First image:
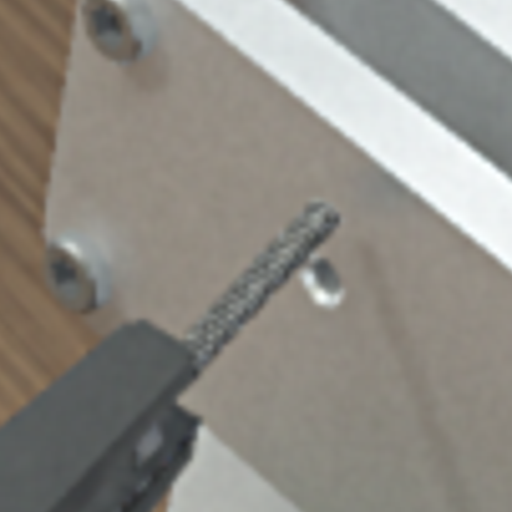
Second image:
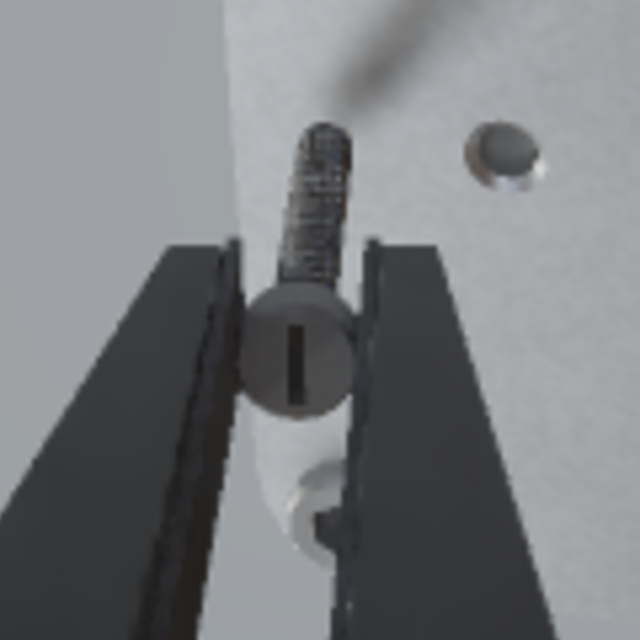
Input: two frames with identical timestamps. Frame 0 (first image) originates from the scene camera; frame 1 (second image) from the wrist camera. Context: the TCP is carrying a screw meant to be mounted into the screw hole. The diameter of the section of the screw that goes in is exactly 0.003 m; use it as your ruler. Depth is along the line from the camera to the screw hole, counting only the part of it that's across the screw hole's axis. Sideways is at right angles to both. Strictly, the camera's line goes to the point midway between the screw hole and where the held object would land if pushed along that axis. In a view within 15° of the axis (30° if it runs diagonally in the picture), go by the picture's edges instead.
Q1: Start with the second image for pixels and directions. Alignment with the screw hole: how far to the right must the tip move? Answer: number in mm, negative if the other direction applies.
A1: 9
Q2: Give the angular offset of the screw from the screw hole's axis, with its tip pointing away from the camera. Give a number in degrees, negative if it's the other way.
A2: 15
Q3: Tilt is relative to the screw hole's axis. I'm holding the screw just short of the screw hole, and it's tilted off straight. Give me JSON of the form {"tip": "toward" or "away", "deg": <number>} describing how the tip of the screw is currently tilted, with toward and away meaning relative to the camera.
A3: {"tip": "away", "deg": 15}
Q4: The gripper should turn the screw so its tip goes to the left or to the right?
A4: So the tip goes to the right.
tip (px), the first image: [326, 211]
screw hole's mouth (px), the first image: [321, 279]
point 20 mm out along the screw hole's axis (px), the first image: [130, 382]
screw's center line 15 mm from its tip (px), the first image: [206, 338]
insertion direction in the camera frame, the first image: [0.80, -0.39, 0.45]
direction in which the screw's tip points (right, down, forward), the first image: [0.67, -0.65, 0.37]
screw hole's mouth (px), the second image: [505, 157]
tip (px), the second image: [324, 147]
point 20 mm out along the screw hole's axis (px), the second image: [409, 378]
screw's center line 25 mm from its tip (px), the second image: [298, 347]
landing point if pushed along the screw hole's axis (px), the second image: [336, 126]
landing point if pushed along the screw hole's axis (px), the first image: [347, 200]
